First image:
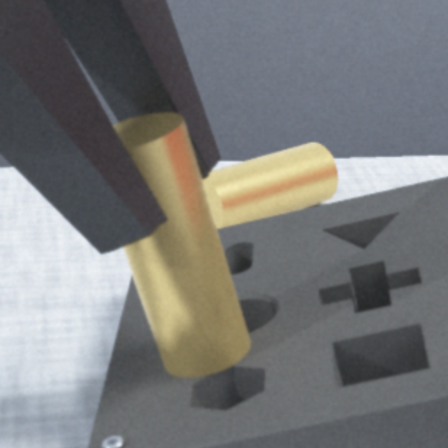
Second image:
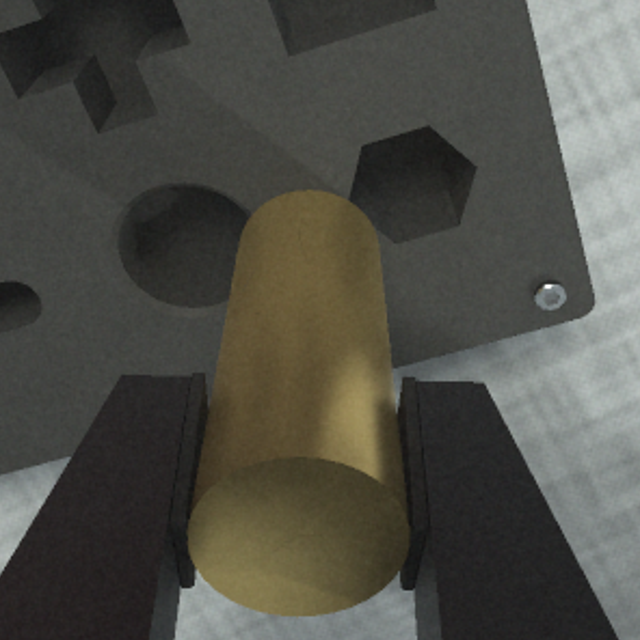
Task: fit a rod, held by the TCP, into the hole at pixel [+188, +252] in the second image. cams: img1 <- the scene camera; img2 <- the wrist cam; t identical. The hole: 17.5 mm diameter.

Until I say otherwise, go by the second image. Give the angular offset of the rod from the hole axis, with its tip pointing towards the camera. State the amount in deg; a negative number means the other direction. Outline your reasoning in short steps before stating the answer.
Tip at (309,252)
30 mm back along its center line: (303,418)
If it were straight, that would be at (304,418)
The difference has a component of 0.1 px away from the camera
At about 8.52 px/mm, that's 0.1 / 8.52 = 0.0 mm
Its tail end leans asin(0.0 / 30) = 0° that way
Answer: 0
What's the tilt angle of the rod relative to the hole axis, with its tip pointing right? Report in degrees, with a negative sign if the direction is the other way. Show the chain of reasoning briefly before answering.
Tip at (309,252)
30 mm back along its center line: (303,418)
If it were straight, that would be at (304,418)
The difference has a component of 1.4 px left
At about 10.85 px/mm, that's 1.4 / 10.85 = 0.1 mm
Its tail end leans asin(0.1 / 30) = 0° that way
Answer: 0
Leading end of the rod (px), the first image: (207,353)
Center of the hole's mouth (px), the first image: (233,316)
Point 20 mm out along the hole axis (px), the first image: (205,225)
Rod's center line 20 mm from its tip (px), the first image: (176,259)
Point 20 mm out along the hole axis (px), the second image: (161,352)
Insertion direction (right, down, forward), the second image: [-0.02, -0.44, 0.90]
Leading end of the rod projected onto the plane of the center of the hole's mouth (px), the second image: (309,251)
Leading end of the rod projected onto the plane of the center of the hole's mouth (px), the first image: (207,354)
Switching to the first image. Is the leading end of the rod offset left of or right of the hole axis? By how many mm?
7.1 mm left
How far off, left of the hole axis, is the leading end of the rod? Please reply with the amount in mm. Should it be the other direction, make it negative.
7.1
